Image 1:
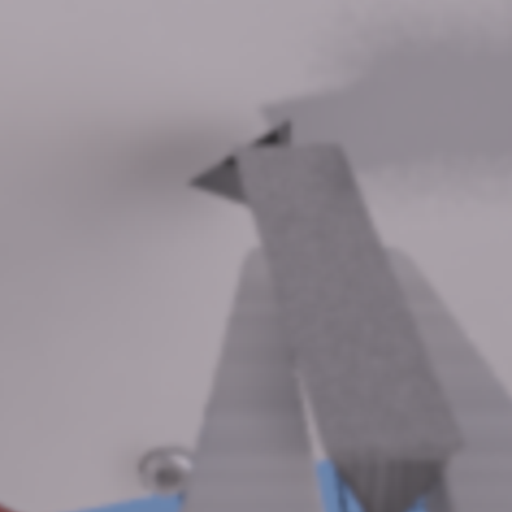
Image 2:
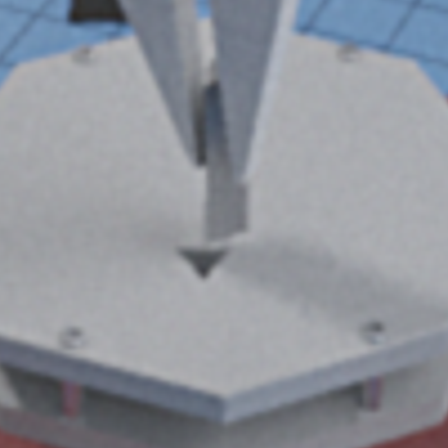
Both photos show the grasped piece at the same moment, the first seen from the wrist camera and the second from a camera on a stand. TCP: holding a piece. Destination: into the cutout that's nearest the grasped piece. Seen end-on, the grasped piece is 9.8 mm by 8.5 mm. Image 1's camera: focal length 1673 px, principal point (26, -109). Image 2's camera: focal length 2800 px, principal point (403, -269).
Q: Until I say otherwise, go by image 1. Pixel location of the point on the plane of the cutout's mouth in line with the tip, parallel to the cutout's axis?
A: (273, 140)
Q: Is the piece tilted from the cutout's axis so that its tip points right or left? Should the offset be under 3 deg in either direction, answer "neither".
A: neither
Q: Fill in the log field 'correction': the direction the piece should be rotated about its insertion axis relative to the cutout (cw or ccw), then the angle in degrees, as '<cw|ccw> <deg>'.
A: ccw 35
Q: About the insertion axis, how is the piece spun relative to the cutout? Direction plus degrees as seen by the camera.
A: CW 35°
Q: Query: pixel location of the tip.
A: (282, 168)
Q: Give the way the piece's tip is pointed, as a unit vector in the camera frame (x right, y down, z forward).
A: [-0.04, -0.38, 0.93]
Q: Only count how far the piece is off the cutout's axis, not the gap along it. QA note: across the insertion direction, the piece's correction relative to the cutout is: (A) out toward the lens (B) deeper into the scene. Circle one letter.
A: B
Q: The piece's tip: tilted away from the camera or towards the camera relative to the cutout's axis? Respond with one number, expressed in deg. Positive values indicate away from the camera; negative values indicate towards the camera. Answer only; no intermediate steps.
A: 0
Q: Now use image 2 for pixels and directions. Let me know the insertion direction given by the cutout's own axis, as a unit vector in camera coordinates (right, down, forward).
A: [-0.04, 0.87, 0.49]
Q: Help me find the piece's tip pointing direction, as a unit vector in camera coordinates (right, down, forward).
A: [-0.05, 0.87, 0.49]
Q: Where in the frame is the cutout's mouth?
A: (203, 259)
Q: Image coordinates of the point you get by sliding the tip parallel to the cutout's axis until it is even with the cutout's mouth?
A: (219, 251)
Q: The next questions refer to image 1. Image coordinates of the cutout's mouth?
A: (256, 176)
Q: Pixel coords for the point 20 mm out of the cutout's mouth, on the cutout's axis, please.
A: (296, 306)
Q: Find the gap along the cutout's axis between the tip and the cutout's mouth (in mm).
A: 4.9
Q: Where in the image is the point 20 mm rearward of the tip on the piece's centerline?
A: (329, 302)
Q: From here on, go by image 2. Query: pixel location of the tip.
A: (220, 232)
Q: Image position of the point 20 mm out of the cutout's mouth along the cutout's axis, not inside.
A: (204, 181)
